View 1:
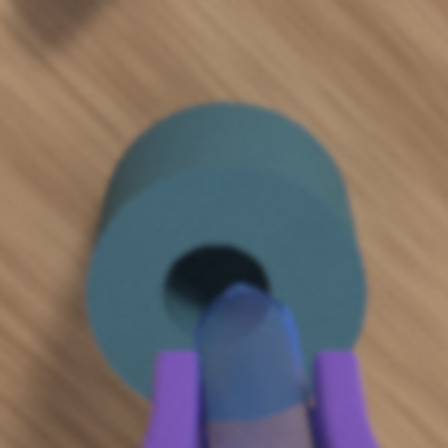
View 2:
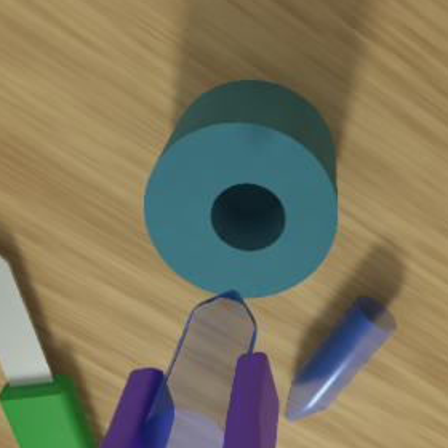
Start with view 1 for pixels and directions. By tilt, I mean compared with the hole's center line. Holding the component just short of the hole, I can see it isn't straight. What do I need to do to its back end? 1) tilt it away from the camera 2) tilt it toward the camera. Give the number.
2

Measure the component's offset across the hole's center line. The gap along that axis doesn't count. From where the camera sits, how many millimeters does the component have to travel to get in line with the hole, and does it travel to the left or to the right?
3.7 mm, to the left

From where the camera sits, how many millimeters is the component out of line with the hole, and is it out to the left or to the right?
3.7 mm, to the right

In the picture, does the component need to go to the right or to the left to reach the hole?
It needs to go to the left.

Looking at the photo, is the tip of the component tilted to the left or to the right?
To the left.

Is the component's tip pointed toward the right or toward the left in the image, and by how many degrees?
Toward the left, 2.5°

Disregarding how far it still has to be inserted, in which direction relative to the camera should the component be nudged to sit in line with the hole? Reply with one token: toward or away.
away

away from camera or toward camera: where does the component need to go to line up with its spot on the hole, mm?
away from camera, 8.9 mm

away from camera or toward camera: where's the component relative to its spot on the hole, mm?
toward camera, 8.9 mm
